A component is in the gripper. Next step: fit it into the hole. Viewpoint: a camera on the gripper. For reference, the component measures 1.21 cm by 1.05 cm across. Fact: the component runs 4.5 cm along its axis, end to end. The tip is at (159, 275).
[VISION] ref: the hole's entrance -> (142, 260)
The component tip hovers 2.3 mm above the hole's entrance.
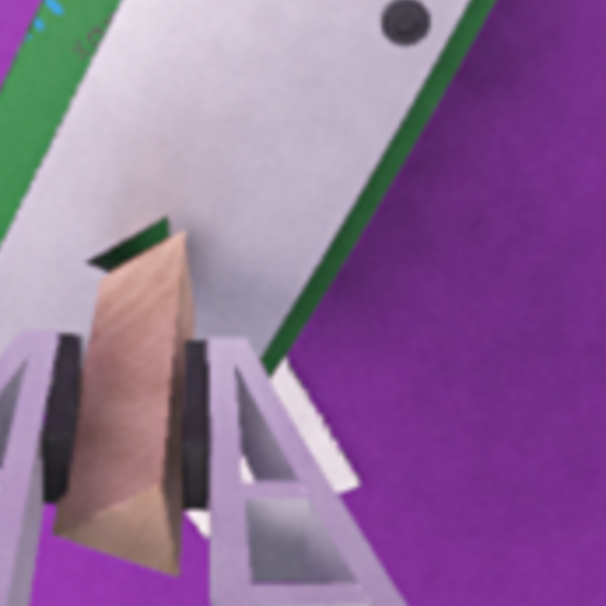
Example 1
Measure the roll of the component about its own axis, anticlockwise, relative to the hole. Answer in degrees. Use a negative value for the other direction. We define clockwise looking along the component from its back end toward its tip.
+1

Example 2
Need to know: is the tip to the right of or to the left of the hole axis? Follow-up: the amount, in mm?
right, 2.1 mm

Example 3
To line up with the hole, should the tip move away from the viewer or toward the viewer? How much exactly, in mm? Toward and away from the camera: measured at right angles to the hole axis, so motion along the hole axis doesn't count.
toward, 0.4 mm

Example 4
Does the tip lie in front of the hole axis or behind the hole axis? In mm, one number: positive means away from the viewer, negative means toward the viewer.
+0.4

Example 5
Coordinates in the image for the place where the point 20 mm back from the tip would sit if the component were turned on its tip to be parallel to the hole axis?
(150, 373)

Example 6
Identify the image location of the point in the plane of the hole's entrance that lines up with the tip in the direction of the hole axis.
(160, 265)

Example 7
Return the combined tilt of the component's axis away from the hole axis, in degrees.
1°
